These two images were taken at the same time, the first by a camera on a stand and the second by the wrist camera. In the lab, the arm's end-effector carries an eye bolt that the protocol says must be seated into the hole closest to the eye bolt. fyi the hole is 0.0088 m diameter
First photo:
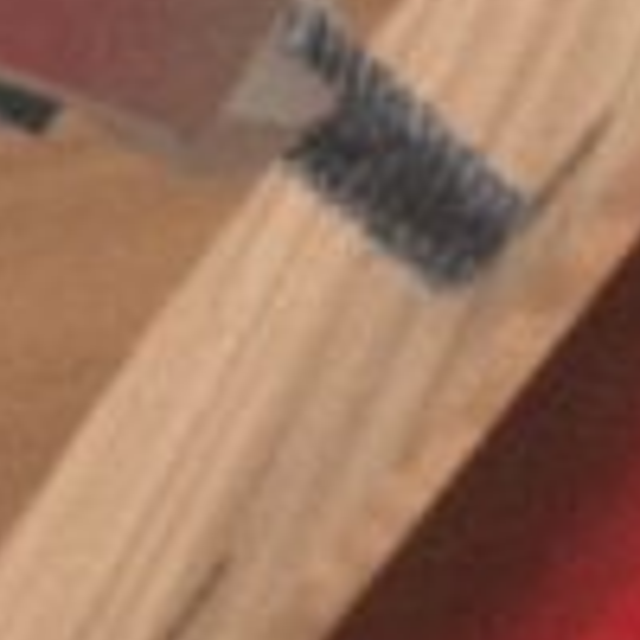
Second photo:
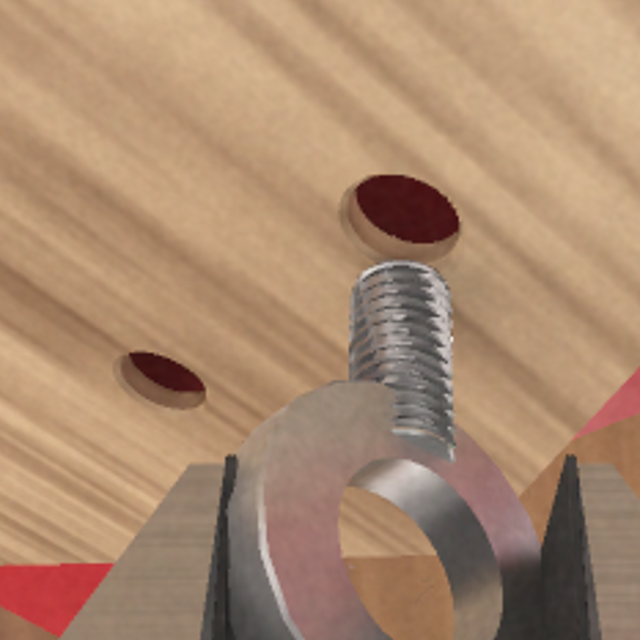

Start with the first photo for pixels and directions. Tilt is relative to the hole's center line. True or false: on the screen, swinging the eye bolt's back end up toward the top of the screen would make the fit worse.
True

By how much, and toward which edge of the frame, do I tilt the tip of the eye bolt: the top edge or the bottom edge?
3° toward the top edge

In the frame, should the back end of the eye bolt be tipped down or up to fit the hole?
down

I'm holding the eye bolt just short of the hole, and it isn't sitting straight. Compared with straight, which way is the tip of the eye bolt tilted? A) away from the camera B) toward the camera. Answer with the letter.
A

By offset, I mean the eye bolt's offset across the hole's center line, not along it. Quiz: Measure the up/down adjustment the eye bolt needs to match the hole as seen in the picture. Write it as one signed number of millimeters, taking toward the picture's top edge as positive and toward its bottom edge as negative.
+5.5 mm

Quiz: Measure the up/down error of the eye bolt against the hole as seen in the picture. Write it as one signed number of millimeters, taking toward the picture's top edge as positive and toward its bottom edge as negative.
-5.5 mm

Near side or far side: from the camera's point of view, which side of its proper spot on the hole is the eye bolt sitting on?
Near side

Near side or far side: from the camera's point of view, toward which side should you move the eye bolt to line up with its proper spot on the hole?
Far side
